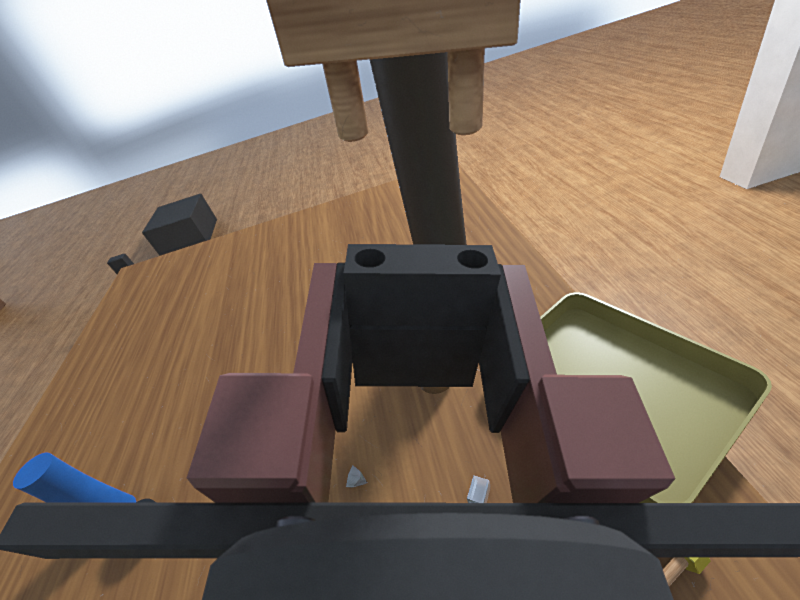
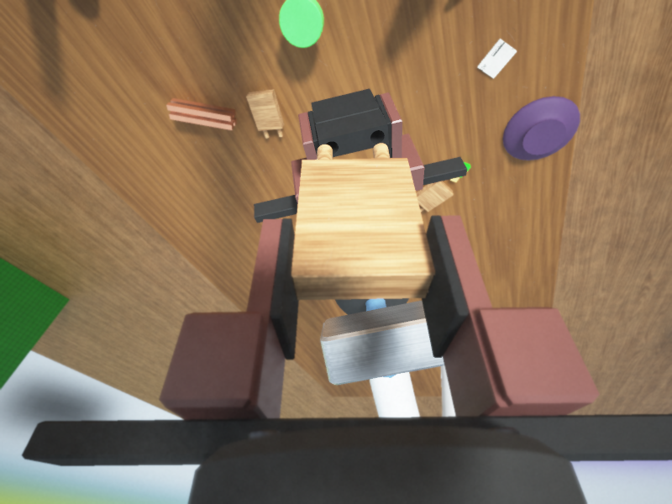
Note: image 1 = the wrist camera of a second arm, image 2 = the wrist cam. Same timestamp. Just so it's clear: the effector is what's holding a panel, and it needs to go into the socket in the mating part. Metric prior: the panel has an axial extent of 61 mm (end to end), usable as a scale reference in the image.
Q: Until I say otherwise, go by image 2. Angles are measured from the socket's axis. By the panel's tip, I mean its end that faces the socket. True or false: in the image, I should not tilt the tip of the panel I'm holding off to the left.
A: False

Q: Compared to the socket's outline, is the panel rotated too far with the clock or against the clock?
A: with

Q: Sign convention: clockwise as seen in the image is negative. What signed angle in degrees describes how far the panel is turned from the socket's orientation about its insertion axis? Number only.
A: -9

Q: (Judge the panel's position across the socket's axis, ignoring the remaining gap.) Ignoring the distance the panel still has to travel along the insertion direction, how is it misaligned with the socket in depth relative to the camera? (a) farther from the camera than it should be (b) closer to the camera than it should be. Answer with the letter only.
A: b

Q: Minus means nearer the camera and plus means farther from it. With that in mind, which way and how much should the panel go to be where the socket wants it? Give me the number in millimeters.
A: +10.2 mm
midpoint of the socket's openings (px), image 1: (421, 258)
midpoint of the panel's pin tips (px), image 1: (408, 133)
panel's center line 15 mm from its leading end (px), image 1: (399, 37)
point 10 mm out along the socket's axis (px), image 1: (424, 214)
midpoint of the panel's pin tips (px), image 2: (352, 149)
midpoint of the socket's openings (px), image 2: (354, 142)
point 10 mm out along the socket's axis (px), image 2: (358, 154)
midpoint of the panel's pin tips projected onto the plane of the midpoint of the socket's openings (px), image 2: (344, 123)
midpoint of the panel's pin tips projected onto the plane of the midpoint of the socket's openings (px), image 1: (405, 230)

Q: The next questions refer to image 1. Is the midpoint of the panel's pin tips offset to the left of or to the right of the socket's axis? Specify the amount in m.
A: left, 0.0037 m

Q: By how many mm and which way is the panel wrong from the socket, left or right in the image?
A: 3.7 mm left

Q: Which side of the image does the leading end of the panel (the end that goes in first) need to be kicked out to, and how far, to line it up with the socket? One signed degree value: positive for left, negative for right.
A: 8°

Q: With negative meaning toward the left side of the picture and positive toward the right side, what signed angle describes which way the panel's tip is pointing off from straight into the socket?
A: +8°
